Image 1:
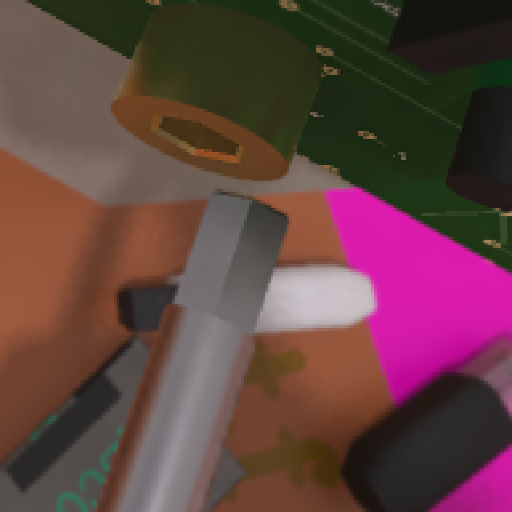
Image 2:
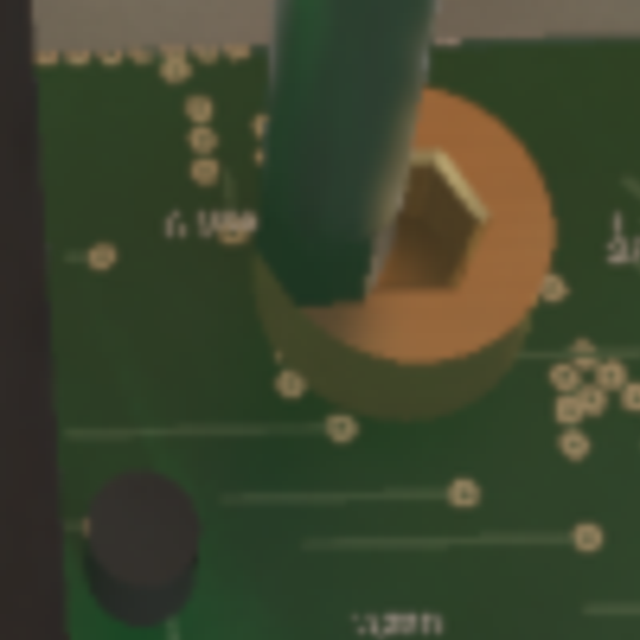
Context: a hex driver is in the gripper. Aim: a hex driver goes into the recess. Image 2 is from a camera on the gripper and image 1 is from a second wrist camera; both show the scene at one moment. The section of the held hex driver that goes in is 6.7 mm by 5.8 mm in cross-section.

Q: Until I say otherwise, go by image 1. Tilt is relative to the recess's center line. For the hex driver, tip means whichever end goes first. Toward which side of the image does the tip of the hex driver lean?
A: Left
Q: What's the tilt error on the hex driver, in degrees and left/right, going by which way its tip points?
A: 2° left
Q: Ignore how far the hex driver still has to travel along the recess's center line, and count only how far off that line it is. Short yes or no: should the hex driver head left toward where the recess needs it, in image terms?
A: Yes
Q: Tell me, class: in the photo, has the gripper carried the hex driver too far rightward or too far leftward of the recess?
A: It has carried it too far rightward.
